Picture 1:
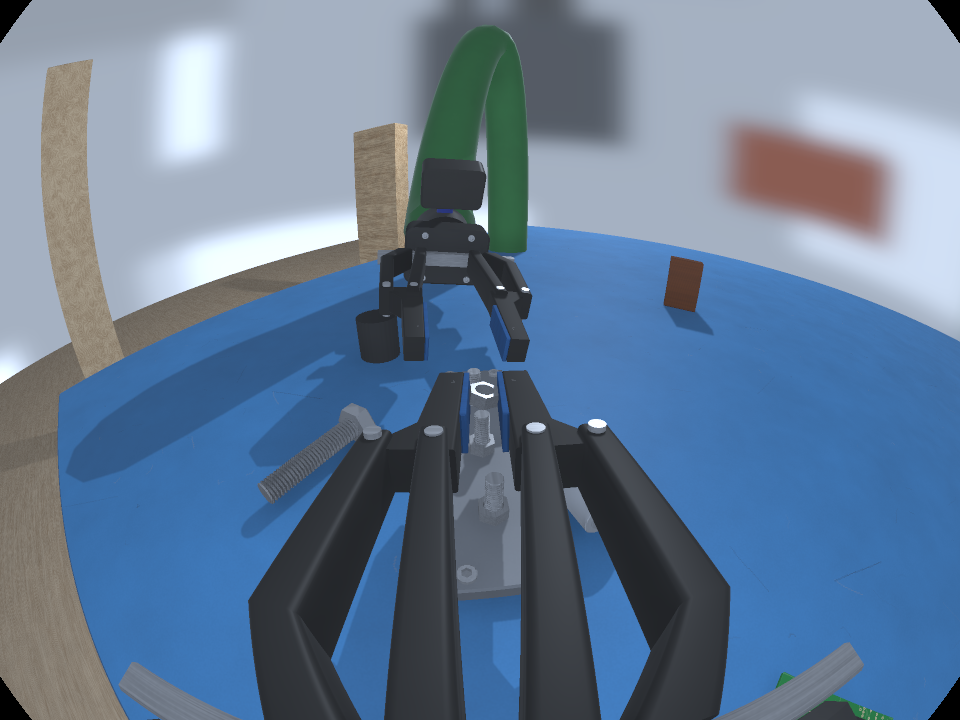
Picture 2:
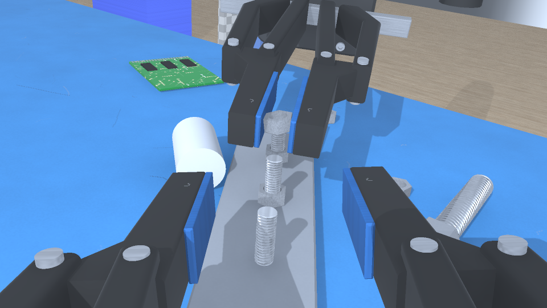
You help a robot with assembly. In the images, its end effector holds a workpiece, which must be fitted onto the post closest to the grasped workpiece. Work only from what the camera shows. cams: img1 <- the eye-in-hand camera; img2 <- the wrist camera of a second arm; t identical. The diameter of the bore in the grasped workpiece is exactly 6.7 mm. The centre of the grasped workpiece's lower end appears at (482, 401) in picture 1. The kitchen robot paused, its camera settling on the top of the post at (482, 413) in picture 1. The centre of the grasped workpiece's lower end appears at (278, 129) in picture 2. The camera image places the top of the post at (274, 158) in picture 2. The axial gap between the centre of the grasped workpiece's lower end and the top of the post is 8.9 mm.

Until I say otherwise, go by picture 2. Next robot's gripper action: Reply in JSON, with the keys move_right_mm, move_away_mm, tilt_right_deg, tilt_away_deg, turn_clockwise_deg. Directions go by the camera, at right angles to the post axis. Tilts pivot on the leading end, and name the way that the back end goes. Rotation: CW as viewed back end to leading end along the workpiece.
{"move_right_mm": -0.7, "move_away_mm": -5.1, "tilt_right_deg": 9, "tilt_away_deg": -1, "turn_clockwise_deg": 0}
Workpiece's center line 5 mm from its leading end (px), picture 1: (484, 389)
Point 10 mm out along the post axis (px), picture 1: (482, 391)
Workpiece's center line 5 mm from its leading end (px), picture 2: (277, 116)
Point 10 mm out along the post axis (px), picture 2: (276, 132)
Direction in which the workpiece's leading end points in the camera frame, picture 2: [0.08, 0.90, 0.43]
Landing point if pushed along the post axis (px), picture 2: (277, 151)
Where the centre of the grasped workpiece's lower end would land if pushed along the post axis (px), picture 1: (482, 422)
